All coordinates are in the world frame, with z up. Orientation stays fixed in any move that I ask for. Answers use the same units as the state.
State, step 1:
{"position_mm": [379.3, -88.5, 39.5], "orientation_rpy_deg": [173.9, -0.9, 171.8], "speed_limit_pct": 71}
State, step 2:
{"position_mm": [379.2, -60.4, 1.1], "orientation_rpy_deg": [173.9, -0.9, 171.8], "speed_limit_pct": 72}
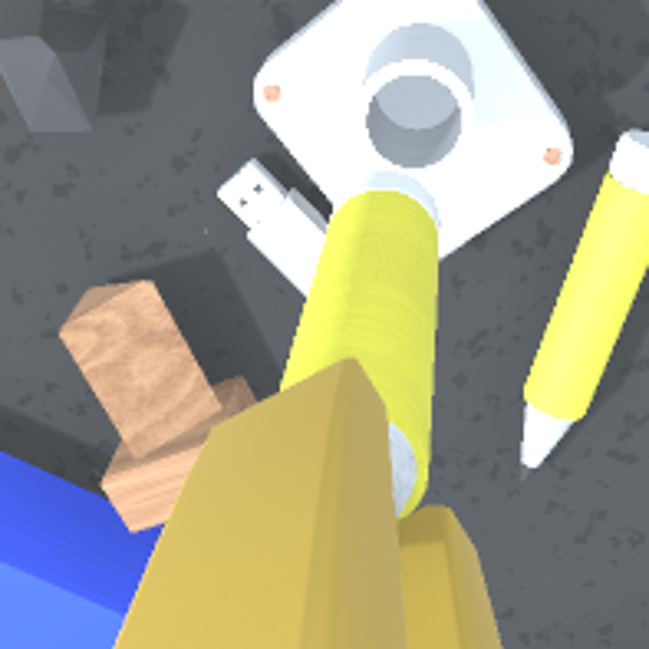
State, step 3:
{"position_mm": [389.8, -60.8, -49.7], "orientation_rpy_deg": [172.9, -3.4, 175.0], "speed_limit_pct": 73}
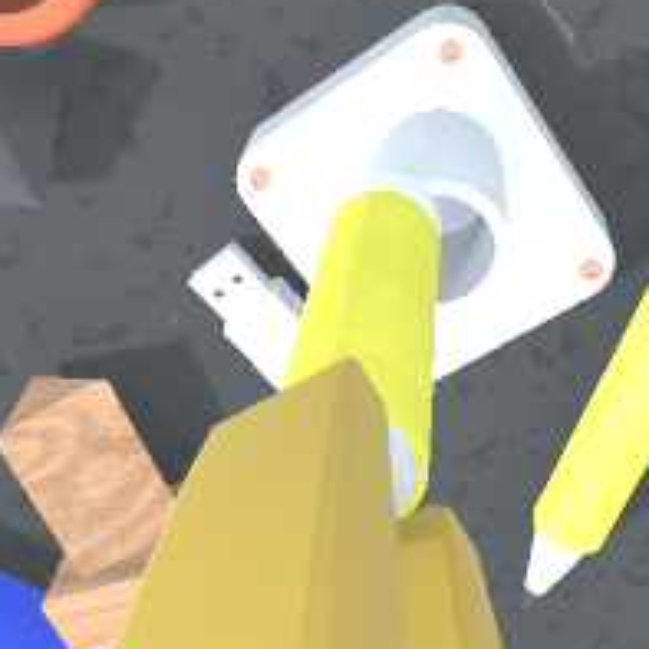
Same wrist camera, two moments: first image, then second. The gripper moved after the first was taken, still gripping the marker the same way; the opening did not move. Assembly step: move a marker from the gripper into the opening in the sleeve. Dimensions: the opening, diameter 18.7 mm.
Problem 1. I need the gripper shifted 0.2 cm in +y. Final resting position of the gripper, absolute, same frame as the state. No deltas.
[389.8, -58.8, -49.7]
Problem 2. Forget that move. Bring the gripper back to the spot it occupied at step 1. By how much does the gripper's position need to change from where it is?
[-10.5, -27.7, 89.2]
